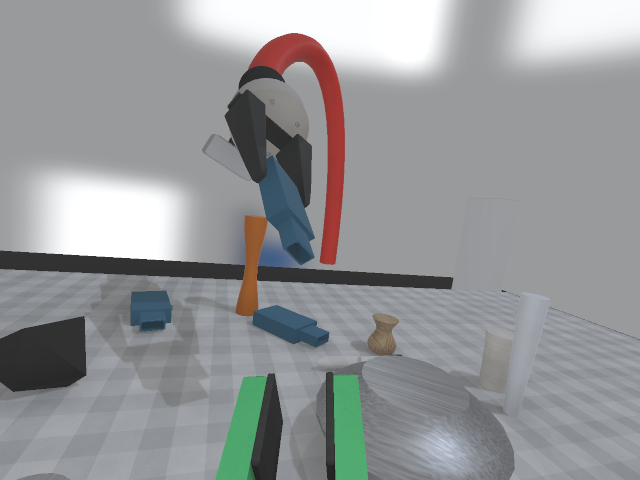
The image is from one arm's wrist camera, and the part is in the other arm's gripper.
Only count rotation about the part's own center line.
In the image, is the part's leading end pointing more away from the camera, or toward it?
toward

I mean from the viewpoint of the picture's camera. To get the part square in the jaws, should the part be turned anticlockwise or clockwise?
anticlockwise

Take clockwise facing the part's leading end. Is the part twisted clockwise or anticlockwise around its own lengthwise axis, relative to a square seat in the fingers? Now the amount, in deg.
clockwise, 14.9°

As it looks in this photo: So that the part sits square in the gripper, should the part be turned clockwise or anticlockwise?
anticlockwise
